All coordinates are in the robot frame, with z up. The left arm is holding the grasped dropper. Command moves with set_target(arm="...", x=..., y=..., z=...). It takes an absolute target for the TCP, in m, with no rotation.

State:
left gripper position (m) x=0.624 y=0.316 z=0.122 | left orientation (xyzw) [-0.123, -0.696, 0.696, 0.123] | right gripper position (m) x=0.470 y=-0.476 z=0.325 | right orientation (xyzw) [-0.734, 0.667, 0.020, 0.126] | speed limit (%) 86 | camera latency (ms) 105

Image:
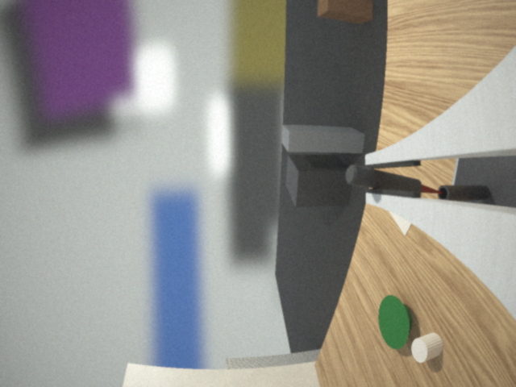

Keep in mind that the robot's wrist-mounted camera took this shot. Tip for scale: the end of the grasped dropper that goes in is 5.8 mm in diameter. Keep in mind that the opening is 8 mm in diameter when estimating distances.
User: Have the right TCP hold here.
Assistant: set_target(arm="right", x=0.470, y=-0.476, z=0.325)
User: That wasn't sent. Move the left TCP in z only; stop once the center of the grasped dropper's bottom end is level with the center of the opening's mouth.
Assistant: set_target(arm="left", x=0.624, y=0.316, z=0.120)
